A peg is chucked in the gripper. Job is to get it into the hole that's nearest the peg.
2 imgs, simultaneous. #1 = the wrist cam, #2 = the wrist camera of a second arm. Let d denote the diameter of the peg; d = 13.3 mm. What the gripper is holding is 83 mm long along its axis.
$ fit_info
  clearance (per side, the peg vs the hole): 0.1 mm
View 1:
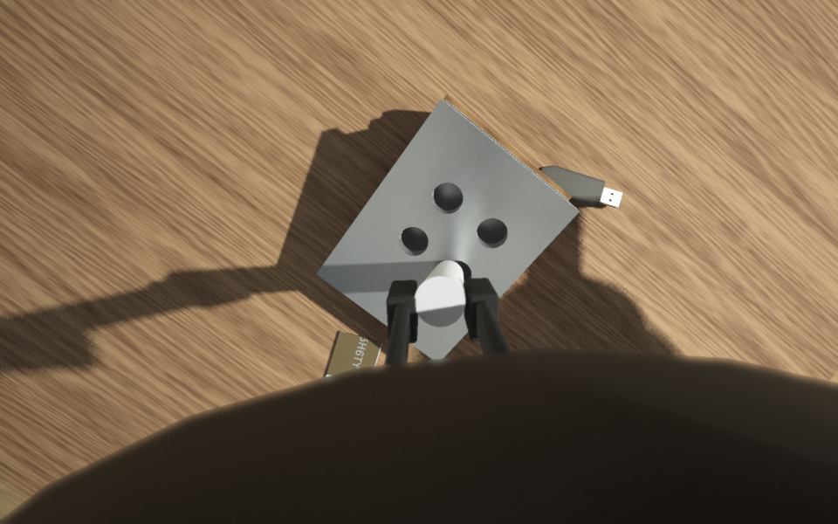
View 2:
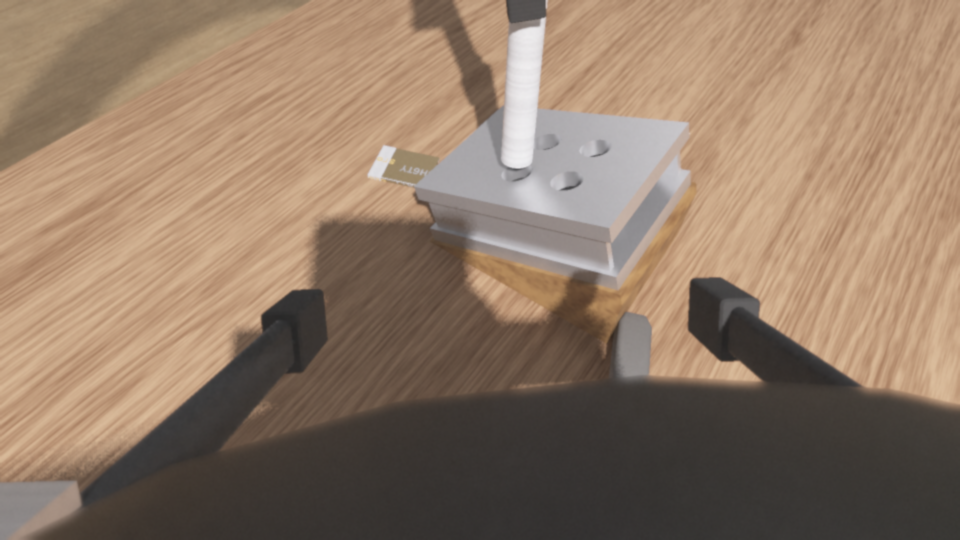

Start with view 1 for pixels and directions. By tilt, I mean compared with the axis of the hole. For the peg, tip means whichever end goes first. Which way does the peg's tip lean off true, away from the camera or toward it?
Away

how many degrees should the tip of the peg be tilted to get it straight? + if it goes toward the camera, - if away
+16°

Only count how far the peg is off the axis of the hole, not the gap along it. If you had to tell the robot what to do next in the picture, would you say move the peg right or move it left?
I'd say move it right.

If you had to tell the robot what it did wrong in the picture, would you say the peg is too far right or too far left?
I'd say it's too far left.
